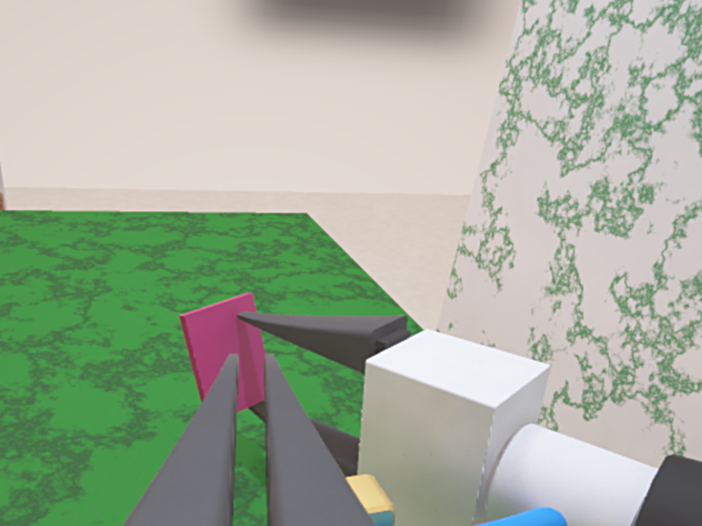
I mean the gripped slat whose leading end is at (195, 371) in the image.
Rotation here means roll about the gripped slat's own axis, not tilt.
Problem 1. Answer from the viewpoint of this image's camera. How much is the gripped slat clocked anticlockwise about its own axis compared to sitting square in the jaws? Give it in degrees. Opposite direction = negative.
16

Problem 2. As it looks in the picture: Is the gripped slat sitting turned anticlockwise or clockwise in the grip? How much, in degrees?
Anticlockwise, 16 degrees
